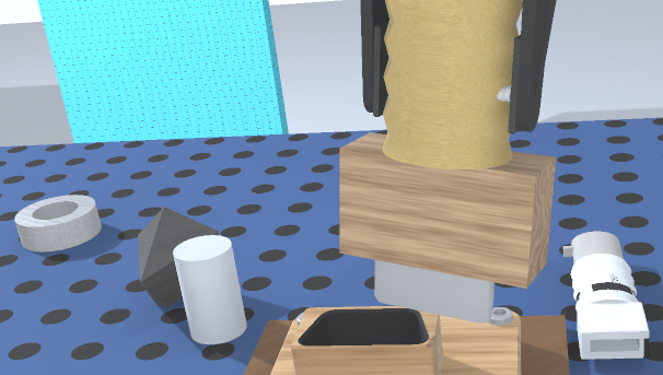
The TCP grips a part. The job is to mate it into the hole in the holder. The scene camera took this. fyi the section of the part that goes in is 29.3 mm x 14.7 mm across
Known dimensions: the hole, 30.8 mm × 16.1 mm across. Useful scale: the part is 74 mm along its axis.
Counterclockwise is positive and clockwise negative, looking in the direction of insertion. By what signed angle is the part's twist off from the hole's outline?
-17.0°
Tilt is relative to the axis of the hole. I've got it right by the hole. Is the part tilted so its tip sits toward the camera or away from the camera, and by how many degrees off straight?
Tip toward the camera, 4.2°
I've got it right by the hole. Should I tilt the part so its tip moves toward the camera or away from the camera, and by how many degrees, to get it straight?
Tip away from the camera, 4.2°
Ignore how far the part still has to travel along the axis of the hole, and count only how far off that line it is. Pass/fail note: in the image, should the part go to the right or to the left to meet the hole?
To the left
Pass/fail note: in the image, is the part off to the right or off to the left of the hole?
Off to the right
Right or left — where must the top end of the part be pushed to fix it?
It must be pushed to the left.
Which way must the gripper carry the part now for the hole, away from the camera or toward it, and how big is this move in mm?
Away from the camera, 4 mm.
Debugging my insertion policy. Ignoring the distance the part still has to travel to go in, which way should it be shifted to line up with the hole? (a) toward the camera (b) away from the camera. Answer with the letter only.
b
